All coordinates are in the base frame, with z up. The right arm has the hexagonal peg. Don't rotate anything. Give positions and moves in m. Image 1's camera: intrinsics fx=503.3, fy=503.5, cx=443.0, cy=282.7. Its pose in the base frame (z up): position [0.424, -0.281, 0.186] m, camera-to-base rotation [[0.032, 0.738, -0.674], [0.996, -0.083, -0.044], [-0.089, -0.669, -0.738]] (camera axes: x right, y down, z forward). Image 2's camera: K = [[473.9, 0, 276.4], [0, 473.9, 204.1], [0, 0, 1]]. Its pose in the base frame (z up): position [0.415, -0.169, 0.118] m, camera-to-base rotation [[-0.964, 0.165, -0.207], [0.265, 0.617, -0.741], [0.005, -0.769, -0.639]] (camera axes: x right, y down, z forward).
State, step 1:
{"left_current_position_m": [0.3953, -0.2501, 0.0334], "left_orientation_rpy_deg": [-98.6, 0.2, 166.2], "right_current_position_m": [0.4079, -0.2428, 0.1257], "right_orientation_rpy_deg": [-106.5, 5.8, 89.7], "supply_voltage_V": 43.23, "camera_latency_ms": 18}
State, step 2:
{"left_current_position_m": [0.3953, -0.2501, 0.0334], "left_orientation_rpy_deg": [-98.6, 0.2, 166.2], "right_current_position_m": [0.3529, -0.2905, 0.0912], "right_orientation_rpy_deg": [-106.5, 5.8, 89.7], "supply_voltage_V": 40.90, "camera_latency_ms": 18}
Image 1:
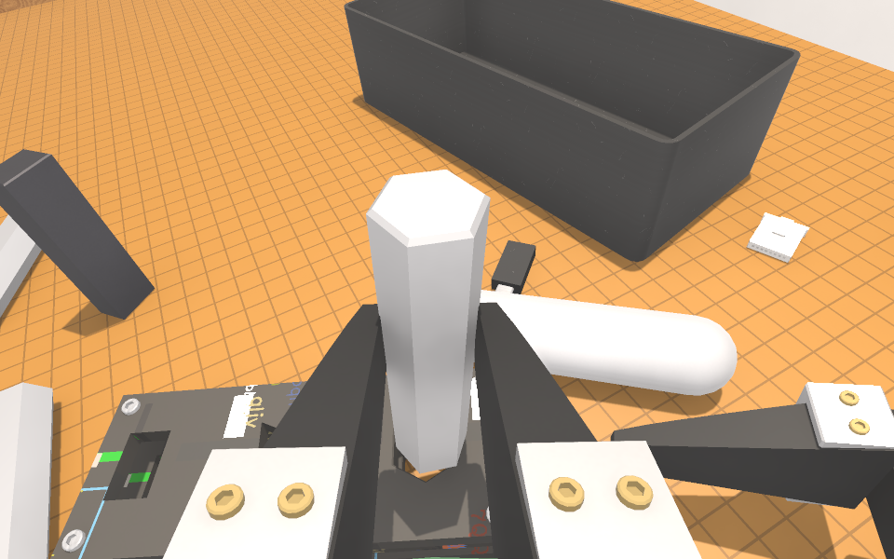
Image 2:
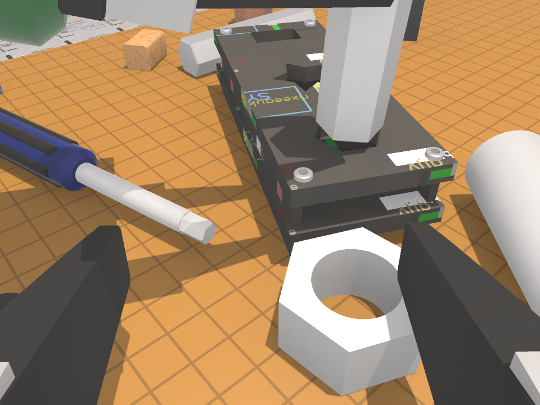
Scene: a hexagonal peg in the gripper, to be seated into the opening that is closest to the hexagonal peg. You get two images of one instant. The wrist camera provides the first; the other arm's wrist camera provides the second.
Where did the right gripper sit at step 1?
[0.4079, -0.2428, 0.1257]

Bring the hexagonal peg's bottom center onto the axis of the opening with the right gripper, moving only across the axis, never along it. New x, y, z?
[0.3518, -0.2930, 0.0912]

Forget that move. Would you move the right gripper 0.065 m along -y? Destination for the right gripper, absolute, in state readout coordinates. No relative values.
[0.3529, -0.3555, 0.0912]
